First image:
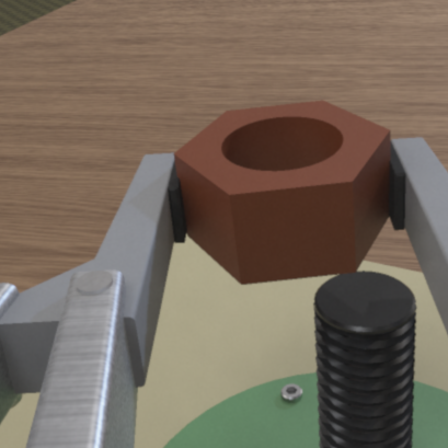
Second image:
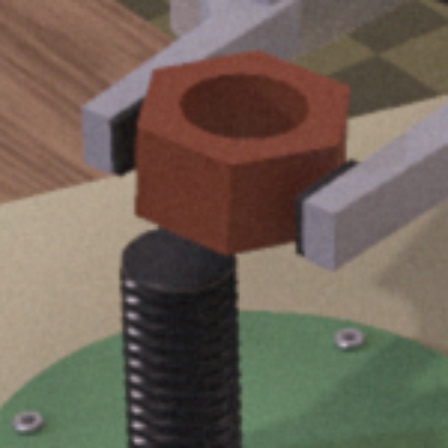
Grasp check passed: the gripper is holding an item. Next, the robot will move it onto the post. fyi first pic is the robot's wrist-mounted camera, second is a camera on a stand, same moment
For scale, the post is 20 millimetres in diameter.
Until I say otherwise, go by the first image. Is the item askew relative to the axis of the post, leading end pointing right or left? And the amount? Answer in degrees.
1.5° right
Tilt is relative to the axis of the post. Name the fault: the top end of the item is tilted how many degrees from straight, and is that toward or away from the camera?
3.2 degrees toward the camera
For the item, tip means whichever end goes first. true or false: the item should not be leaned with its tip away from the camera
true
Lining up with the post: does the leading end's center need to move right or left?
right
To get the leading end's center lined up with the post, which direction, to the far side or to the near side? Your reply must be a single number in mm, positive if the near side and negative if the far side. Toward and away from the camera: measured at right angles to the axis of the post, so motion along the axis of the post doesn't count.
-1.5
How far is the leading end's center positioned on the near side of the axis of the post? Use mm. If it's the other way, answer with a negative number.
1.5
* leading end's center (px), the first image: (289,226)
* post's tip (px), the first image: (364,297)
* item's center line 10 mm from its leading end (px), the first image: (285,177)
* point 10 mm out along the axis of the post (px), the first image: (364,252)
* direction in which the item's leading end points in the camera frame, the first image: [0.10, 0.89, 0.45]
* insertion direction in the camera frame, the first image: [0.07, 0.91, 0.40]
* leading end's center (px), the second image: (240,196)
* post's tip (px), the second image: (177,255)
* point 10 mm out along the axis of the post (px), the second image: (176,204)
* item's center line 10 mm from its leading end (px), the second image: (242,143)
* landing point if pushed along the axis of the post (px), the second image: (243,282)
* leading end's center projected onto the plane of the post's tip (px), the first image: (293,302)
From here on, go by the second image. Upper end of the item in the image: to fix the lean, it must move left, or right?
left
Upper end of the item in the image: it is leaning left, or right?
right
